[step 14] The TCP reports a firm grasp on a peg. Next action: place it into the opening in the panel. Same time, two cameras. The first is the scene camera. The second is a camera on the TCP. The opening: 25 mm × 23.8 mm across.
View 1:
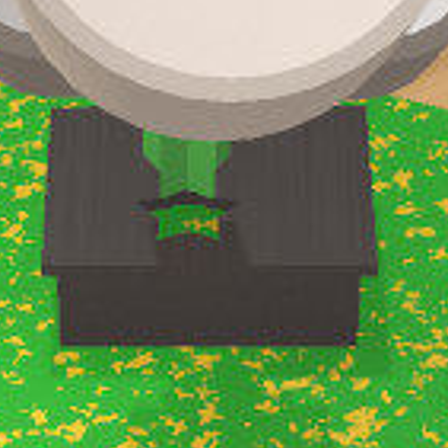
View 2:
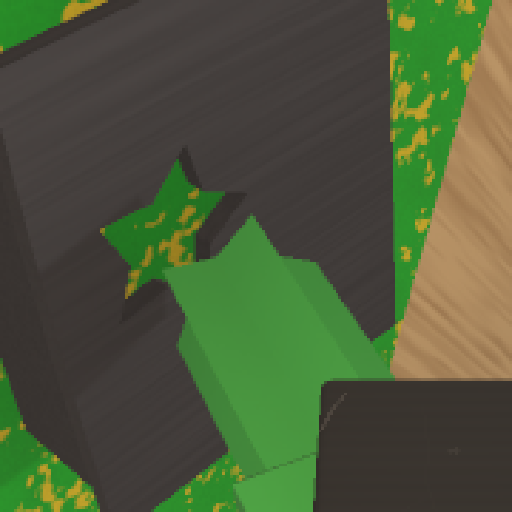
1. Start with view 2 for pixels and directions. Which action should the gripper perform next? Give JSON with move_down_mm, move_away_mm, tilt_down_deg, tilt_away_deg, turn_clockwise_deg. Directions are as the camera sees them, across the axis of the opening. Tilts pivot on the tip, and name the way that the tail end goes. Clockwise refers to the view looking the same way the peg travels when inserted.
{"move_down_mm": -1.2, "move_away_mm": 1.5, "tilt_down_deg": -18, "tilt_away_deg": 13, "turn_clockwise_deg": 1}

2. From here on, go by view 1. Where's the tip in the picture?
[186, 167]

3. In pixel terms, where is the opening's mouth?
[188, 212]

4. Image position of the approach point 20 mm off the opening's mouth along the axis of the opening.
[188, 141]

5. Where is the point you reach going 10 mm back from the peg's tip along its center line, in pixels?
[187, 143]

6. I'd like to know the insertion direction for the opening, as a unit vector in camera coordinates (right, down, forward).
[0.02, 0.70, 0.71]

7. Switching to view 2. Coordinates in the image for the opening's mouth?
[173, 238]

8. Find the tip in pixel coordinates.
[235, 287]

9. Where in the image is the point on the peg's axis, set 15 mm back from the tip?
[281, 365]

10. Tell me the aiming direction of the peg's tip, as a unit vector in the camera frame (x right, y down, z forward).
[-0.44, -0.63, 0.64]

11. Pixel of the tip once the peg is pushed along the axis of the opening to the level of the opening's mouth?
[162, 242]

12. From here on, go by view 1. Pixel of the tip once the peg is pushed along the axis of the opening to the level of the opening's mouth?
[186, 216]
